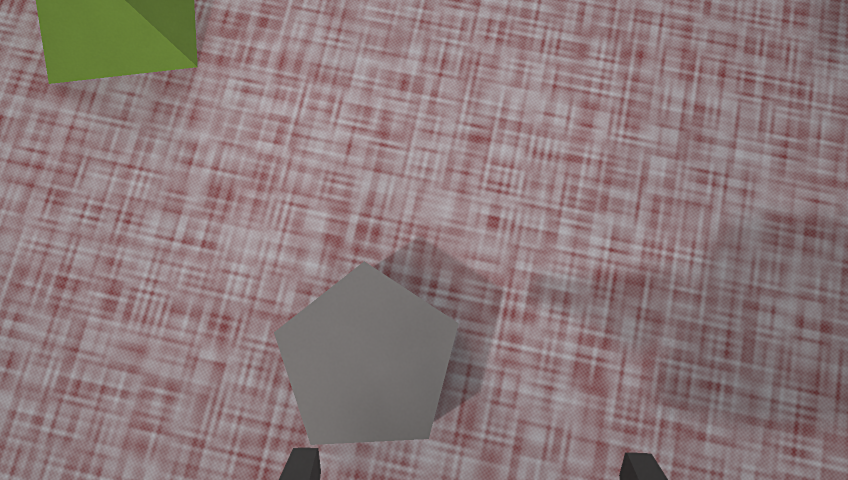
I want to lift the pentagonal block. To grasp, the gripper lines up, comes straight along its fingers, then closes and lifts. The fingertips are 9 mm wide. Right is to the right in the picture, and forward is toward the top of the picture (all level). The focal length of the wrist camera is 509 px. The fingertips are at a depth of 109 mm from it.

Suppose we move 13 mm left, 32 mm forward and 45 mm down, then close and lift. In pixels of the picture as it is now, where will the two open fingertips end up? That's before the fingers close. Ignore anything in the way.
(309, 314) and (517, 317)

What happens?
The fingers miss it, and close on air.
